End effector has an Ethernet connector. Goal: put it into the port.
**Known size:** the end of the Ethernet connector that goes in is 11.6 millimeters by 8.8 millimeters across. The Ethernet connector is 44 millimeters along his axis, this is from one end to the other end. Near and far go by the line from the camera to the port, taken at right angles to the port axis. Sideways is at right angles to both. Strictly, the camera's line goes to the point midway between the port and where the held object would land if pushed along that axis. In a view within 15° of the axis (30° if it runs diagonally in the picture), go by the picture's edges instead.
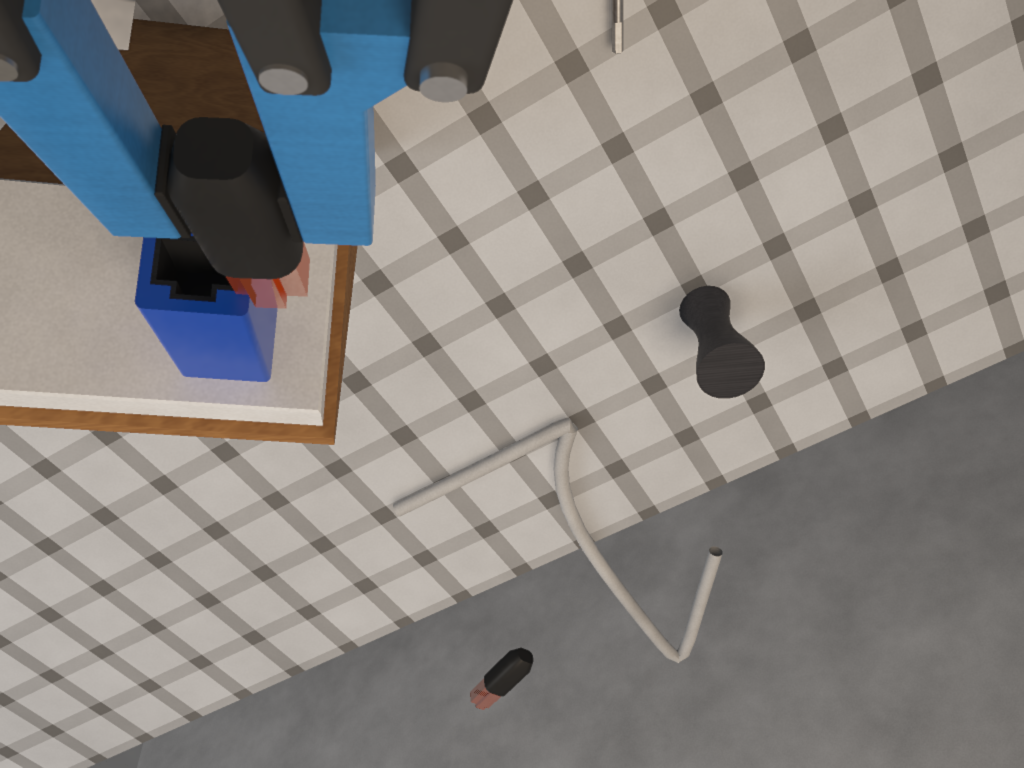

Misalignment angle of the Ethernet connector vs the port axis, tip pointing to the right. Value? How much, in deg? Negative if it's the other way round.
4
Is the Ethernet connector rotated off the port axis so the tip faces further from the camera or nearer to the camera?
Nearer
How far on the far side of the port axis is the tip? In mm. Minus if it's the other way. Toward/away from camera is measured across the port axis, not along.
-6
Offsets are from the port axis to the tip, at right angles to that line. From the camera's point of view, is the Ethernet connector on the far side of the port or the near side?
The near side
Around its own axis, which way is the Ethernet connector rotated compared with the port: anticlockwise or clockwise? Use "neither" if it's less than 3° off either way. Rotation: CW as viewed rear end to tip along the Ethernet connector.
neither
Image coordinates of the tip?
(273, 276)
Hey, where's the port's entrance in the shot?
(197, 262)
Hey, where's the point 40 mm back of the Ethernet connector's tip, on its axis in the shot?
(220, 164)
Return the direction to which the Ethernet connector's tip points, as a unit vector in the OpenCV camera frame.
[-0.06, 0.24, 0.97]
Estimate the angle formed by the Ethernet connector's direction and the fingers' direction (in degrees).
0°
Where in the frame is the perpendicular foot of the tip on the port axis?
(196, 260)
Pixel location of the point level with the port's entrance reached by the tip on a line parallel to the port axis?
(273, 278)
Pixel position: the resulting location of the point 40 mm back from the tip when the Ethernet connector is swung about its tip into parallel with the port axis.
(247, 165)
